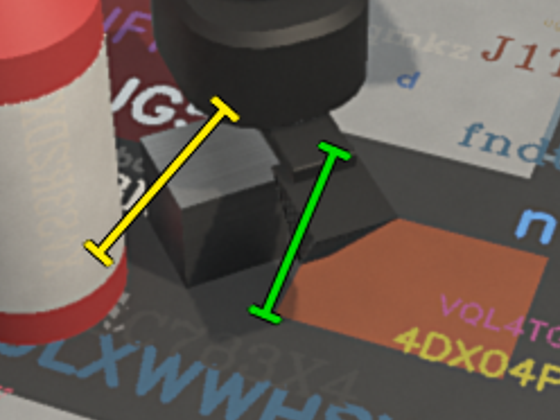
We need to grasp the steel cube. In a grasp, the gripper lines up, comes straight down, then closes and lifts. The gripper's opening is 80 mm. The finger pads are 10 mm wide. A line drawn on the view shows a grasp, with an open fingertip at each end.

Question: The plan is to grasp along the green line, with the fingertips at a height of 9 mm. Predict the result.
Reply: It slips out as the fingers close.
